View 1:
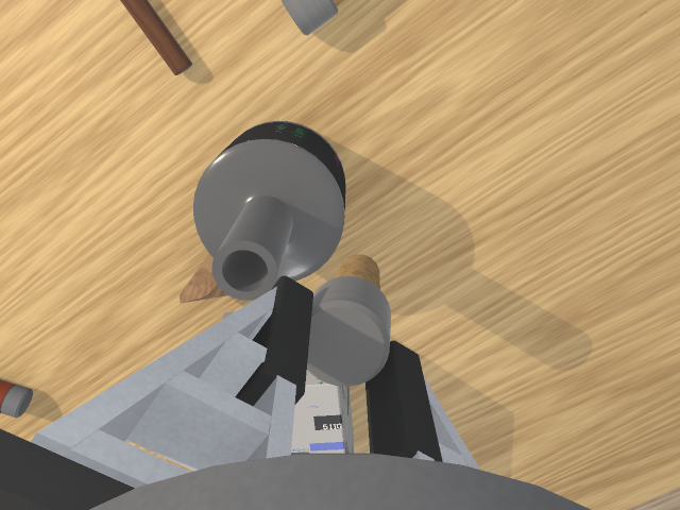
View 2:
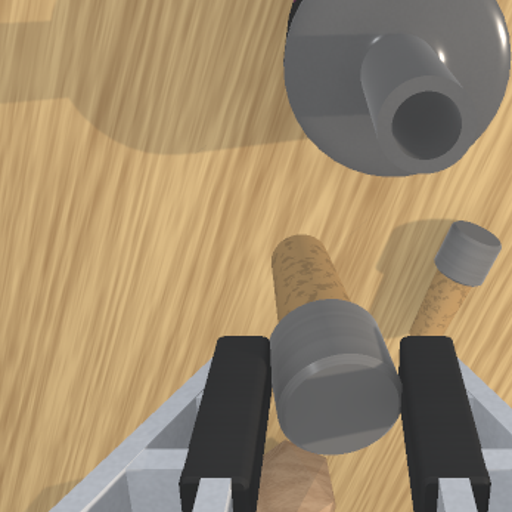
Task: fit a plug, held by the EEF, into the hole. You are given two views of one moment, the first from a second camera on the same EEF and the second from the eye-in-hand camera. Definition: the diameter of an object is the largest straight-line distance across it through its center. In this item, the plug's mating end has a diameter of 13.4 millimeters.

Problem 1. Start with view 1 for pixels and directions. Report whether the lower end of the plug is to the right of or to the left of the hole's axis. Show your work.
Tip at [359, 273], hole at [244, 271]
Gap along the axis ≈ 11.0 mm
Pushed straight in, it lands at [359, 257]
Its miss has a component of 108.8 px to the right
Scale that way ≈ 3.35 px/mm
Offset = 108.8 / 3.35 = 32.5 mm
Answer: Right
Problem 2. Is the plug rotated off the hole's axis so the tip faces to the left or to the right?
Right
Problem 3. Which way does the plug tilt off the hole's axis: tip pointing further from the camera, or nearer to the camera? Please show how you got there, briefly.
If it were straight, the plug would be seen about 25° from end-on
It's seen about 19° from end-on
Its back end leans 25 - 19 = 6° nearer to the camera, so its tip points further from the camera
Answer: Further
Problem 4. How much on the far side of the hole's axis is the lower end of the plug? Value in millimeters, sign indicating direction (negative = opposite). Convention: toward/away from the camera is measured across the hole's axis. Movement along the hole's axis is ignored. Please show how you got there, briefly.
View 1: tip at [359, 273], hole at [244, 271]
View 2: tip at [299, 259], hole at [426, 126]
Let g be the gap along the axis, d the offset away from view 1's camera, and s the offset to the right in view 1
s ≈ 32.5 mm
In view 1 it looks -11.7 mm out along the axis: 0.46 g + 0.87 d - 0.19 s = -11.7
In view 2 it looks 11.1 mm out along the axis: 0.33 g - 0.94 d - 0.11 s = 11.1
Solving: g = 10.5 mm, d = -11.9 mm
Answer: -11.9
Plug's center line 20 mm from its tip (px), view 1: [353, 300]
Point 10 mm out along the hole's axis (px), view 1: [238, 286]
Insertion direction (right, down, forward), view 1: [0.02, -0.40, 0.92]
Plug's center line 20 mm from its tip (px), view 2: [315, 315]
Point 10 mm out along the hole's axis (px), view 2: [435, 142]
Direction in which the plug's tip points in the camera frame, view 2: [-0.18, -0.48, 0.86]
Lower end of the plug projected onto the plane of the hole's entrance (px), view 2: [299, 236]
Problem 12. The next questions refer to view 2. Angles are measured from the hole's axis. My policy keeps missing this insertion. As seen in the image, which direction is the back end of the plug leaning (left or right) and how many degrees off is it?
Right, 8 degrees
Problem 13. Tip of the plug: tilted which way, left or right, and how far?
8° to the left
